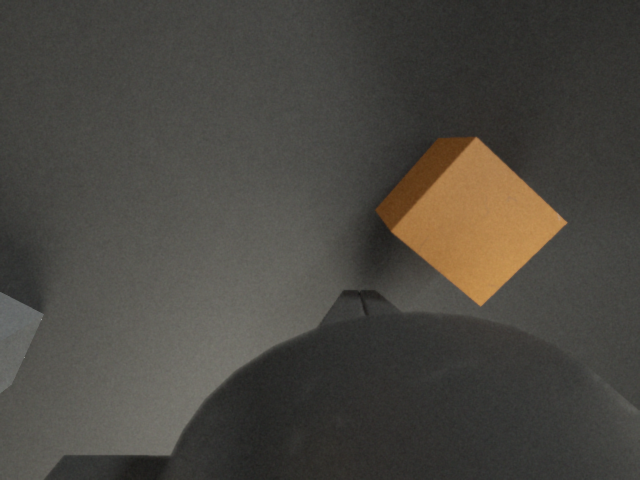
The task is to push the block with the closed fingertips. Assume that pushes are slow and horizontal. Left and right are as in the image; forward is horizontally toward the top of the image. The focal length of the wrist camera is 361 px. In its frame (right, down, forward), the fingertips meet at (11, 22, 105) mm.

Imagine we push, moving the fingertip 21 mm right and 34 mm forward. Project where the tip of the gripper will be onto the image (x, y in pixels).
(442, 200)

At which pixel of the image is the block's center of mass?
(457, 215)

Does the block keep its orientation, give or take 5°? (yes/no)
no
